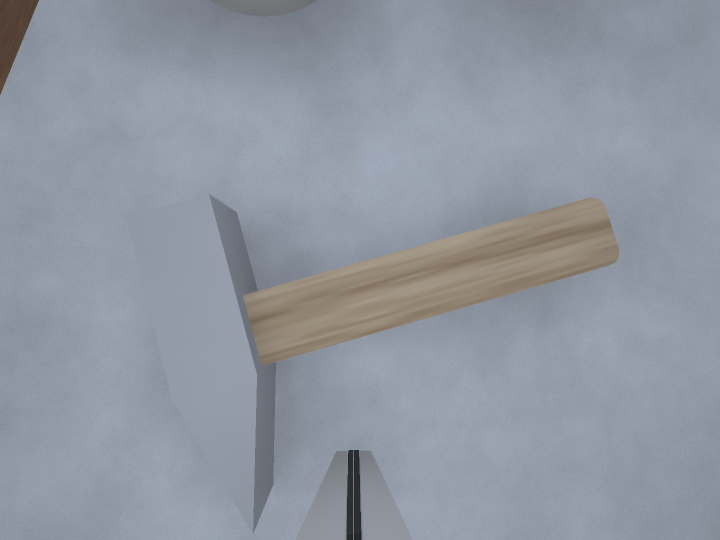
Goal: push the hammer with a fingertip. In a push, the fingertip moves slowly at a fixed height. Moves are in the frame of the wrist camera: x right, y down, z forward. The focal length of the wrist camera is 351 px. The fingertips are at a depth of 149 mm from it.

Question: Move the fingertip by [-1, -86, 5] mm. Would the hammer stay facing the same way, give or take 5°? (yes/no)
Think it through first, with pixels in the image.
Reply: The push goes from [353, 456] to [351, 255].
In the image, it goes mostly up.
The center of mass is at [233, 324]. Projected to the push's height, it's at [241, 322].
The push's line passes right of the center of mass.
Pushing up, right of the center of mass, turns it counterclockwise.
Answer: no

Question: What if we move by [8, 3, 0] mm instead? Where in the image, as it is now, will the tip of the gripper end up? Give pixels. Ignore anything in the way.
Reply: [372, 464]
